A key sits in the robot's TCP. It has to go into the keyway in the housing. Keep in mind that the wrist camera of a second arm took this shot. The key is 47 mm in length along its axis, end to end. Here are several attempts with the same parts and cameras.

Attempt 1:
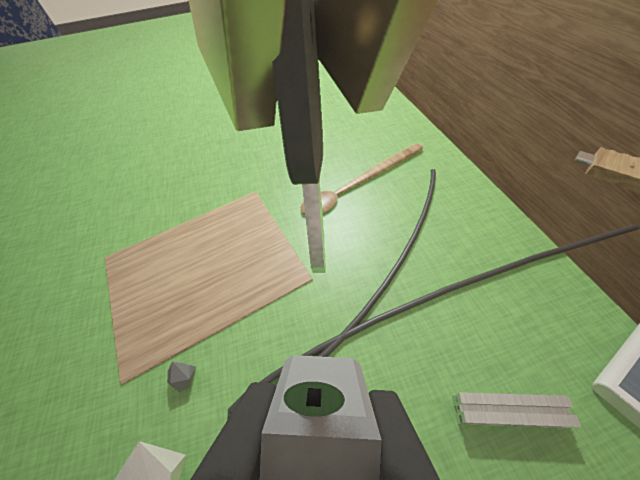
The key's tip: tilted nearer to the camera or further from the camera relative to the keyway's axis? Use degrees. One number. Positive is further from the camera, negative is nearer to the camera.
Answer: 30

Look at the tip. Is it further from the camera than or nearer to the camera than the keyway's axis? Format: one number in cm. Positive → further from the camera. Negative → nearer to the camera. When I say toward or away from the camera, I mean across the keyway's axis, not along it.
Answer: 0.42

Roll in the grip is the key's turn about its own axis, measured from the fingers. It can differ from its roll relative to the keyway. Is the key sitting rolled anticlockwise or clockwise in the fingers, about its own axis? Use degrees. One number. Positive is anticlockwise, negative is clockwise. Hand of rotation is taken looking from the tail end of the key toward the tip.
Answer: -31

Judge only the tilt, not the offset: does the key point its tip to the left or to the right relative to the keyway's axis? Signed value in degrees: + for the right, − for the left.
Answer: 6

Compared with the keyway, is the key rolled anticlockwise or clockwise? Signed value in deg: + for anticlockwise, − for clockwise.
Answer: -2

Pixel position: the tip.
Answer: [319, 270]

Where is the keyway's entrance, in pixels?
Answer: [314, 397]

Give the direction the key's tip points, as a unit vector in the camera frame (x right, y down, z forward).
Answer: [0.07, 0.86, 0.50]

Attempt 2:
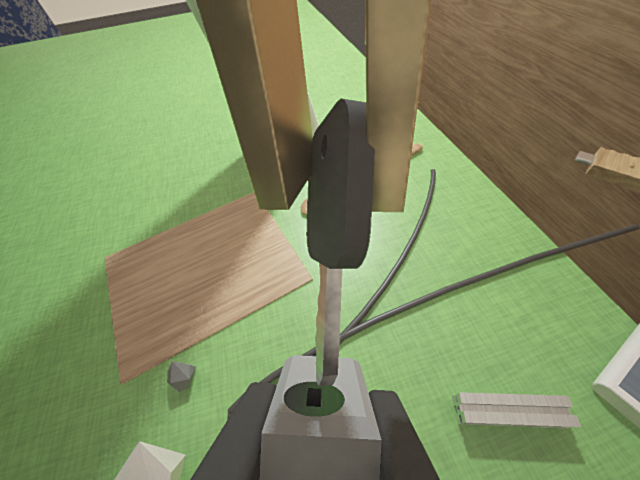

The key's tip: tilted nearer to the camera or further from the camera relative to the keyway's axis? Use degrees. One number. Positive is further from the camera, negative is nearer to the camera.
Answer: 2

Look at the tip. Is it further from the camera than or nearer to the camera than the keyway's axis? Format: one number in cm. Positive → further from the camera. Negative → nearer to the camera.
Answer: -0.53

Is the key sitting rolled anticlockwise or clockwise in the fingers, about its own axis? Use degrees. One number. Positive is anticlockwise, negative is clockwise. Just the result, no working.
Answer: 29

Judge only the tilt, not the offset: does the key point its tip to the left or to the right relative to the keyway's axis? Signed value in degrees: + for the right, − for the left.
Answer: 0

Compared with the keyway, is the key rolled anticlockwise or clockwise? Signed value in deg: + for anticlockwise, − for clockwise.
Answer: 16

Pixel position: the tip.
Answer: [324, 382]

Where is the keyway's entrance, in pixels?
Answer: [314, 397]

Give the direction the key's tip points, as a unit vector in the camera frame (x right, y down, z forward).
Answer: [-0.04, 1.00, 0.05]

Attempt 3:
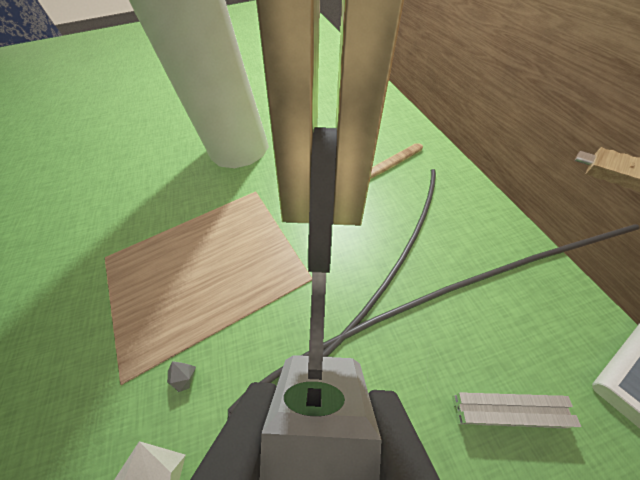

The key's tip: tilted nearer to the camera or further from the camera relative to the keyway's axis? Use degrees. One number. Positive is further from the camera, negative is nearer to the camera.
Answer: 0

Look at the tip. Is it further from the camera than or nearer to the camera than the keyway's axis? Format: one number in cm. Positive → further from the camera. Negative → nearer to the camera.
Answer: 0.00

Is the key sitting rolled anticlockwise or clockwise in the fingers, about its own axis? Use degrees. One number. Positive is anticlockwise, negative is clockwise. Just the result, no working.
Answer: 0

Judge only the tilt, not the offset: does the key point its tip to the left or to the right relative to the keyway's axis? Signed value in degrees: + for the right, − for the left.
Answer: 0

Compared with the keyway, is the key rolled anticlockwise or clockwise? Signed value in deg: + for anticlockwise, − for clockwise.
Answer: 0

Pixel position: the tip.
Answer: [315, 377]

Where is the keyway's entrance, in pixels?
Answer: [314, 397]

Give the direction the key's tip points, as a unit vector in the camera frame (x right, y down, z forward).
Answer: [-0.04, 1.00, 0.01]

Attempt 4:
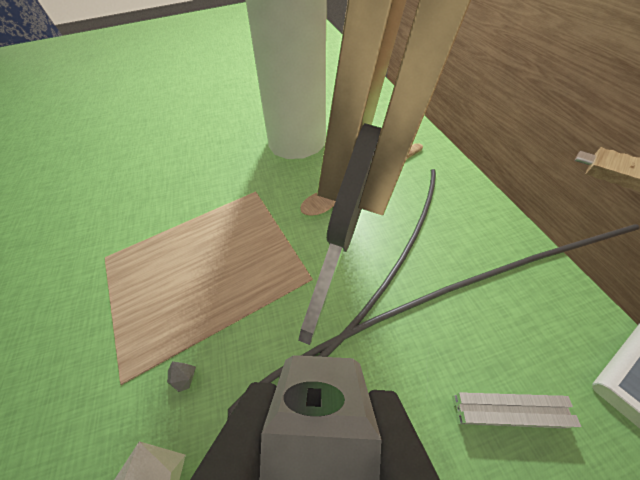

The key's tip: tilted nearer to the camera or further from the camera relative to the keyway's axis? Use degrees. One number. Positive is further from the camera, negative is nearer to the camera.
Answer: -6

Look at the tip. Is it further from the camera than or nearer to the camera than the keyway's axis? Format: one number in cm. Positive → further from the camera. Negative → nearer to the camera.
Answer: 0.46

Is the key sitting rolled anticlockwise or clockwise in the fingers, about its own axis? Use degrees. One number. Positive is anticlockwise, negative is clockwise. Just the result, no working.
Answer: 0

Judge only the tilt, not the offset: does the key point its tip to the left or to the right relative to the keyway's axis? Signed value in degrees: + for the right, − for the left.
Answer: -17

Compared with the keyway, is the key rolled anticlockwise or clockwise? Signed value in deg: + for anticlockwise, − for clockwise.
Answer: -7

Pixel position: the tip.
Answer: [304, 341]

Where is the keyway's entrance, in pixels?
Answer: [314, 397]

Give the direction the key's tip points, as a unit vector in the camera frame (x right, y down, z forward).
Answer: [-0.33, 0.94, -0.09]

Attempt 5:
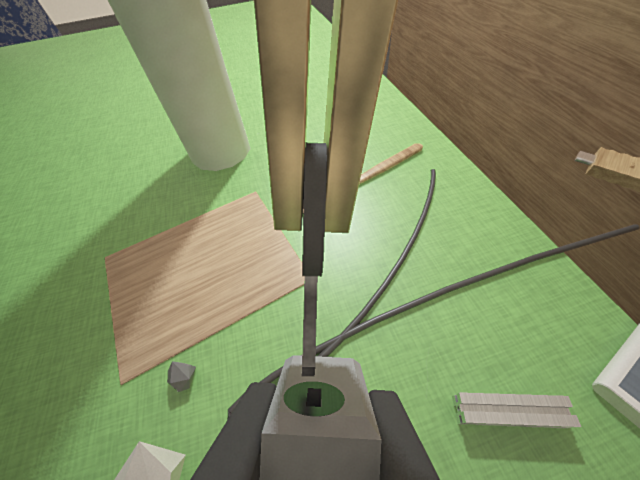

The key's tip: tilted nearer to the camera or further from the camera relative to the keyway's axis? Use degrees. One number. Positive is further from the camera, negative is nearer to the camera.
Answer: 0

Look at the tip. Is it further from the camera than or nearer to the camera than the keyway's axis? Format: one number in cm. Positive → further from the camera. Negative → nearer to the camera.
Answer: 0.38

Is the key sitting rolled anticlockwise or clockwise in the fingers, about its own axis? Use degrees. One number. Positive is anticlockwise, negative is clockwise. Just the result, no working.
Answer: 0

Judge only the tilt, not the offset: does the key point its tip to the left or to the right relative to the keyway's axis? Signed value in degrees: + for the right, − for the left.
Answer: 1

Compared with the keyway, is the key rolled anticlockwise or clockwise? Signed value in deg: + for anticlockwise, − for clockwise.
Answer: 4

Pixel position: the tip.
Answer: [308, 374]

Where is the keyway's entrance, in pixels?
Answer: [314, 397]

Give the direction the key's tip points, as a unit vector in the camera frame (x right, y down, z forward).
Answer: [-0.03, 1.00, 0.00]

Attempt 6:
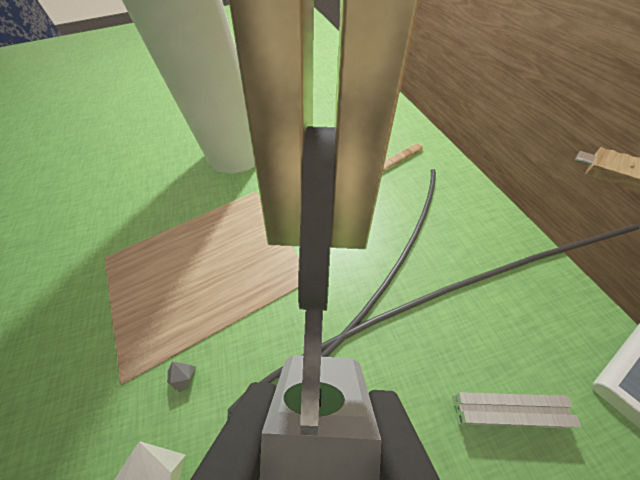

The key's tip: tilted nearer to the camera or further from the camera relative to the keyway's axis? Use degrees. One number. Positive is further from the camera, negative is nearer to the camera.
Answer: 0

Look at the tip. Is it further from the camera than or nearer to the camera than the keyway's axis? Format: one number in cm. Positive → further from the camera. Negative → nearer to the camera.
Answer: -1.02

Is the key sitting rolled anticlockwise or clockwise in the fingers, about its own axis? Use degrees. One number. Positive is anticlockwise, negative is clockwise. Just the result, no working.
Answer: 0

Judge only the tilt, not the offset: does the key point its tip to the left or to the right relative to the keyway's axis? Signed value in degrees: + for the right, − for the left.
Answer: 0

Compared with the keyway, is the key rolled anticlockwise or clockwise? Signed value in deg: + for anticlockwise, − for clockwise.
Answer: 0

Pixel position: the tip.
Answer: [309, 431]

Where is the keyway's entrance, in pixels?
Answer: [314, 397]

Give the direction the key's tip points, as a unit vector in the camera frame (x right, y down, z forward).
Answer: [-0.04, 1.00, 0.01]

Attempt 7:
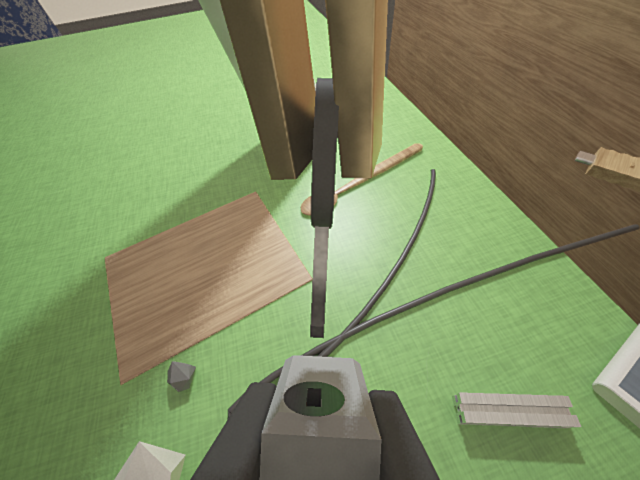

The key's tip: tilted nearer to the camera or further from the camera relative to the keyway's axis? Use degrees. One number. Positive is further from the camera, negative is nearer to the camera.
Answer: 0

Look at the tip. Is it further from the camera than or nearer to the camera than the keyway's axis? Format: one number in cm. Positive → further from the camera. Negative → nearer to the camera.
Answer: 0.00

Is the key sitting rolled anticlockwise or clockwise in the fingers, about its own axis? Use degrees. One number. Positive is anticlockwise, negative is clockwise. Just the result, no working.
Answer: 16

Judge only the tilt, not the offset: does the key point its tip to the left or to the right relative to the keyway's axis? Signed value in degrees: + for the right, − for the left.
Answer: 0

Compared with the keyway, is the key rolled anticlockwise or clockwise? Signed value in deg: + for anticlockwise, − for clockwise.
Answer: 0

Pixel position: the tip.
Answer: [317, 336]

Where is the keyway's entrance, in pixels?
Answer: [314, 397]

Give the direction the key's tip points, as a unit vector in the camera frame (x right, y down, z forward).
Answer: [-0.05, 1.00, 0.01]
